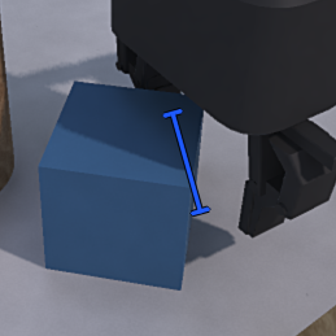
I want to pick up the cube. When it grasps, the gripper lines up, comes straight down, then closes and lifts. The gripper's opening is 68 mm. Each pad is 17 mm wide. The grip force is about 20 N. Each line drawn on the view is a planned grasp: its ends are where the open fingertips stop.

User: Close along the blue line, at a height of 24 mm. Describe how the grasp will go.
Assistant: A finger hits the cube on the way in.
